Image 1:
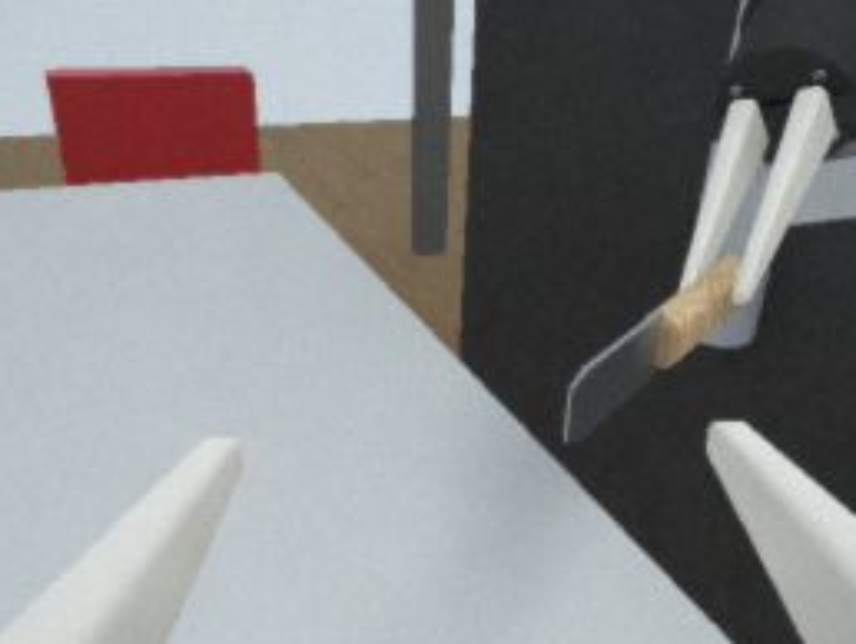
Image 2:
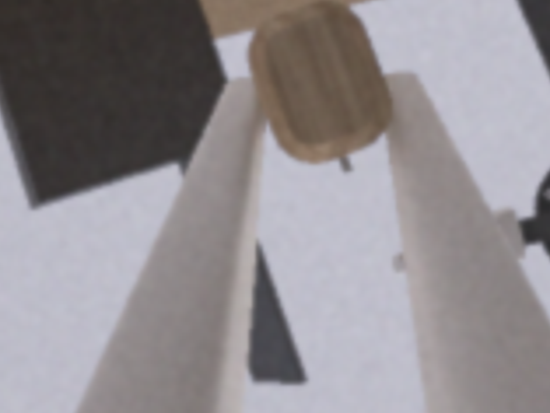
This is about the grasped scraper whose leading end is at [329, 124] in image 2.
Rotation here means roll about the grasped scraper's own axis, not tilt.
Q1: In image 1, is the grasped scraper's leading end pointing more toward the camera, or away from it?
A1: toward
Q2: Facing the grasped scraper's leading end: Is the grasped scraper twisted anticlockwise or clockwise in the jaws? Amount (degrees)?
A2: 18.2° clockwise
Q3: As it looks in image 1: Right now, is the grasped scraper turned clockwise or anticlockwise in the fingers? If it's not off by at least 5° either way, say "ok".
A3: clockwise
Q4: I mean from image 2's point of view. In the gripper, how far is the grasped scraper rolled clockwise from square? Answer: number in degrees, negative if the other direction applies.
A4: -18.2
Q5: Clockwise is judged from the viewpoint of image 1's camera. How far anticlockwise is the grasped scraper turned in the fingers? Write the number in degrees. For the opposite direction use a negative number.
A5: -18.2
